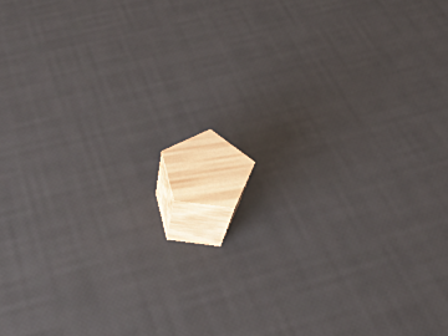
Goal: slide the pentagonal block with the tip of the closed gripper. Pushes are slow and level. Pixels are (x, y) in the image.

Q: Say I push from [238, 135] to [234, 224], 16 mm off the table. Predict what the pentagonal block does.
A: It slides, and turns clockwise by about 35° (seen from above).
